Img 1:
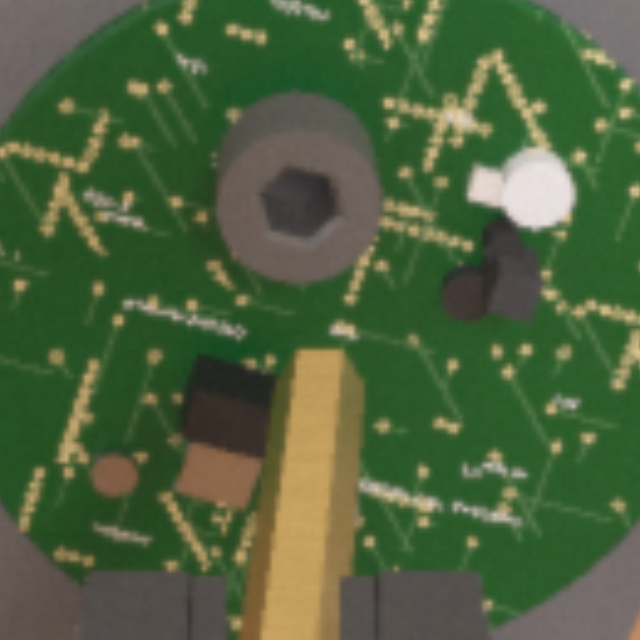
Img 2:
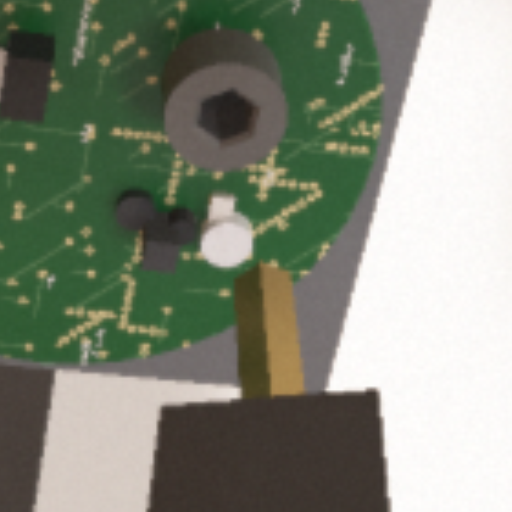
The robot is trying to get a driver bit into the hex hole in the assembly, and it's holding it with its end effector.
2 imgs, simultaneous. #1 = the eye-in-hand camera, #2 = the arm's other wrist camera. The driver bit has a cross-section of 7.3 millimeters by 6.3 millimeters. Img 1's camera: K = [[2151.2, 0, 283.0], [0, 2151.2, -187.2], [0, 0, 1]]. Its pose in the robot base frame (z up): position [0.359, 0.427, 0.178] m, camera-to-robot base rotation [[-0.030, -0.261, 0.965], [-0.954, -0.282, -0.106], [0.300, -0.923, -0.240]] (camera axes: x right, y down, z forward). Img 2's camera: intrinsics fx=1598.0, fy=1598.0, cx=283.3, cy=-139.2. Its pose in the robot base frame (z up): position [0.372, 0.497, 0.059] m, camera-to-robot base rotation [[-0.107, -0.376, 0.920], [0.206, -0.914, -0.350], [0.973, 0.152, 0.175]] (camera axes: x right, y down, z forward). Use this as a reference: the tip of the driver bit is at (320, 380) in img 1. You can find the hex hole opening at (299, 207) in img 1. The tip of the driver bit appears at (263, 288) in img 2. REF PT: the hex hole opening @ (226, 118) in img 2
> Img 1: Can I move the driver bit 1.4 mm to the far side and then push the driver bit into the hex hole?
Not yet. Tilt the driver bit's back end 6° right, pivoting on its tip. Turn it 18° clockwise, as seen from its back end. Then make that move, and slide it straight in.
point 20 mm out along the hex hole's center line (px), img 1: (308, 306)
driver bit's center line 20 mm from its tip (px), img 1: (304, 531)
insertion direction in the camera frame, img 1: [-0.03, -0.26, 0.96]
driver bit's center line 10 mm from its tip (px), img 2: (268, 340)
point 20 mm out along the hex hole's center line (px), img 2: (238, 207)
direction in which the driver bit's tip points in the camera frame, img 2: [-0.06, -0.28, 0.96]
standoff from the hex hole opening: 35.3 mm
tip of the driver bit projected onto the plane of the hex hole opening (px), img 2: (237, 119)
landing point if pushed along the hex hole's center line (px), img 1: (303, 193)
